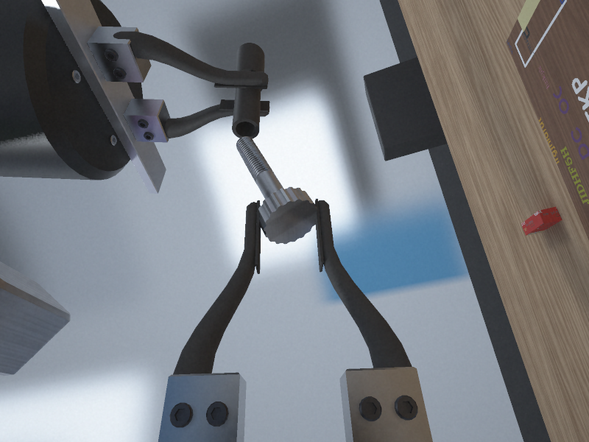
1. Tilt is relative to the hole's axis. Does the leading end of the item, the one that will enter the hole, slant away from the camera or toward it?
away

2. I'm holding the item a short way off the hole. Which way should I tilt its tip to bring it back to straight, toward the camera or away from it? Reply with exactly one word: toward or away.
toward

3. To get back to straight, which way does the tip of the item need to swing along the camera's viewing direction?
Toward the camera

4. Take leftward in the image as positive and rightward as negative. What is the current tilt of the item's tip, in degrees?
18.9°

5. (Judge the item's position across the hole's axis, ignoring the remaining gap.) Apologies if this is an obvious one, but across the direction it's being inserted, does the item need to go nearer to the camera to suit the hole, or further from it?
nearer

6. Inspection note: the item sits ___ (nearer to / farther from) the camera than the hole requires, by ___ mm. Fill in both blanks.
Farther from, 4.2 mm

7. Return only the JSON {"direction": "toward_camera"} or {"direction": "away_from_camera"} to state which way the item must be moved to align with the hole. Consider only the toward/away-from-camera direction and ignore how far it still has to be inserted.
{"direction": "toward_camera"}
